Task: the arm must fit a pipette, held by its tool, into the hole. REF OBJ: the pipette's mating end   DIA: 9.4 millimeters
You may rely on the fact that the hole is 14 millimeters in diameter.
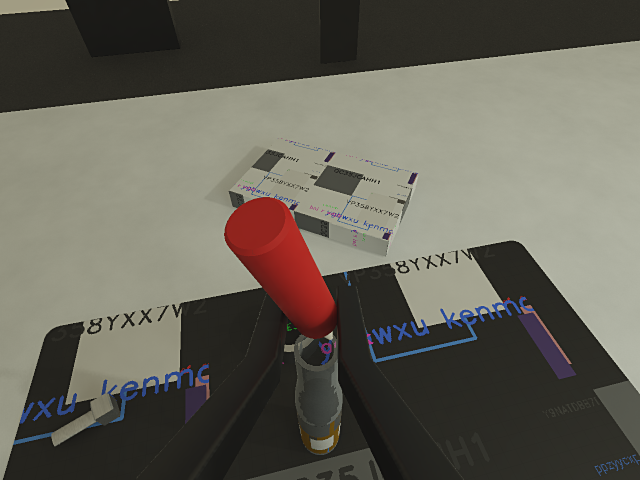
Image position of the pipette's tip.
(330, 337)
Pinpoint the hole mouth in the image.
(316, 349)
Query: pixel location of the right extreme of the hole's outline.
(334, 348)
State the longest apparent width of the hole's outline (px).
35
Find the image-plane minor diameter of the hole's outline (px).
33
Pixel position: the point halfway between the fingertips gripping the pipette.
(312, 298)
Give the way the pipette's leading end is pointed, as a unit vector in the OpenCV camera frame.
[0.22, 0.52, 0.83]
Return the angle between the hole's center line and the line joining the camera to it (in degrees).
25
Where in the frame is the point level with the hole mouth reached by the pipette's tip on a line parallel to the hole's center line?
(330, 349)
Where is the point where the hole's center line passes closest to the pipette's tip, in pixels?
(316, 337)
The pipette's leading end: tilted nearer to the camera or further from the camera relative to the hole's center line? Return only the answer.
further
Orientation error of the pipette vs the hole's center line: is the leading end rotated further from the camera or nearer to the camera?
further
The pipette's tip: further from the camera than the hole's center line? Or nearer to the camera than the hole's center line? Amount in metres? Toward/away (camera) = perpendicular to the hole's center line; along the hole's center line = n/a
0.000 m
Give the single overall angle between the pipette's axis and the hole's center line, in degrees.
15
